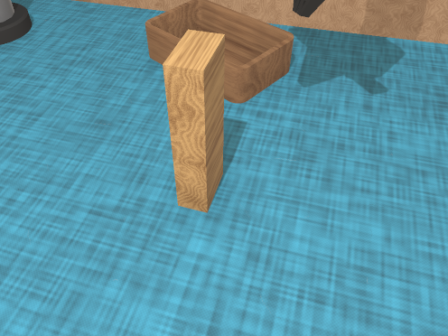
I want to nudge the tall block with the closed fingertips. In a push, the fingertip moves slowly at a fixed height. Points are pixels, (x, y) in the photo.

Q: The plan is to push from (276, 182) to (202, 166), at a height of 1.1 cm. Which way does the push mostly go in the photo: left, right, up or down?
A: left

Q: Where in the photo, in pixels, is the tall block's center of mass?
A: (198, 129)

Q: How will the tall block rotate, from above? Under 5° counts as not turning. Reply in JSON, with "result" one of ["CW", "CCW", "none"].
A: {"result": "CCW"}
